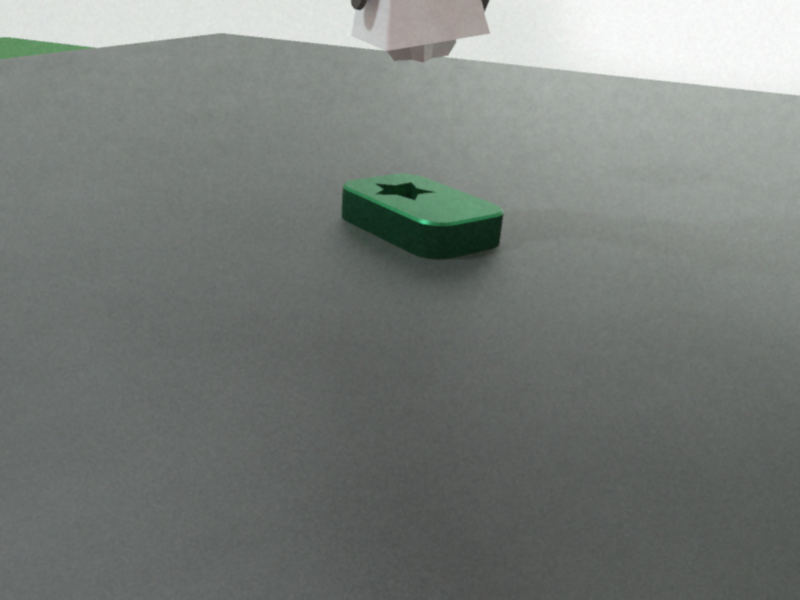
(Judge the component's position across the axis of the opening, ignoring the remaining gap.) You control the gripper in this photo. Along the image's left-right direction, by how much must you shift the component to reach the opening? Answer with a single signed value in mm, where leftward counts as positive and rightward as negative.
+3.6 mm
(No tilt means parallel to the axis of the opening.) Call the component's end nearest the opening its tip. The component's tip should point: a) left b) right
a
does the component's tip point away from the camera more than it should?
yes
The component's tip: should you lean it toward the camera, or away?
toward
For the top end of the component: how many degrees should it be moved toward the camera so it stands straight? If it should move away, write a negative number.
-6°
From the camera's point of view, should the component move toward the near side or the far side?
Toward the far side.
